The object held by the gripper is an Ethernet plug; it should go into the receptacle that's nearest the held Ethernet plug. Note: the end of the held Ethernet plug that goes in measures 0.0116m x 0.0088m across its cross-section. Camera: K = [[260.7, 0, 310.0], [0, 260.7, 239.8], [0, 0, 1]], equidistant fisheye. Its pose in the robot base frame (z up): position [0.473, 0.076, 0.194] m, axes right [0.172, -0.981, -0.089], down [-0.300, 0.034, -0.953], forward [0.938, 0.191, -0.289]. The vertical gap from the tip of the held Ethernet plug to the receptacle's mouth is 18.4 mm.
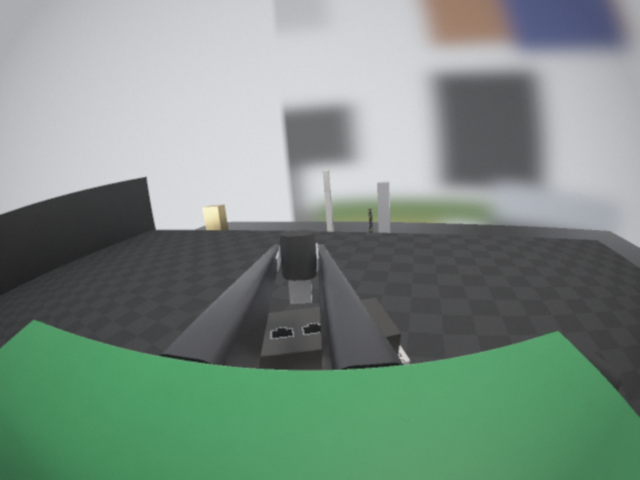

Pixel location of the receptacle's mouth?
(314, 329)
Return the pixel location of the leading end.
(301, 300)
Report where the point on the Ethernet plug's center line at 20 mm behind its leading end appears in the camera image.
(299, 266)
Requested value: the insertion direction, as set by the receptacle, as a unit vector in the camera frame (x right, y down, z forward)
[0.09, 0.95, 0.29]
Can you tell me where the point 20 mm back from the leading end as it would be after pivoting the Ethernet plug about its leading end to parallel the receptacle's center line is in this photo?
(297, 267)
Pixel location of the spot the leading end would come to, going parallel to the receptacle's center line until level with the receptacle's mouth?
(304, 327)
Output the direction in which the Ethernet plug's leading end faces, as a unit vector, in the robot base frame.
[-0.05, 0.04, -1.00]
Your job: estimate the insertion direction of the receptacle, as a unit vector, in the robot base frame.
[0.00, 0.00, -1.00]
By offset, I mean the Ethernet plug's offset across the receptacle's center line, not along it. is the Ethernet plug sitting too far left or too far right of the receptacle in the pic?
too far left
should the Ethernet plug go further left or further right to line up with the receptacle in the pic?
further right
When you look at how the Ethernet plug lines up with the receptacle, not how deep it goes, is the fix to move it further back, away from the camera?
No
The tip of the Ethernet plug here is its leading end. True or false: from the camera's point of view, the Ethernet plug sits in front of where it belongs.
False
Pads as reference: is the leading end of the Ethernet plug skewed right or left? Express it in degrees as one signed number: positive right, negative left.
2
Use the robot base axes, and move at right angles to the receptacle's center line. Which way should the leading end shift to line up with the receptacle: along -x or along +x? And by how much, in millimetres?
1.2 mm -x
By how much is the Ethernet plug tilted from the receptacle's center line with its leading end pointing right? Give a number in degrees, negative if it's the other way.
-3
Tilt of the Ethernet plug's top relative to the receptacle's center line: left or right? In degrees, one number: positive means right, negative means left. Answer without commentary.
3
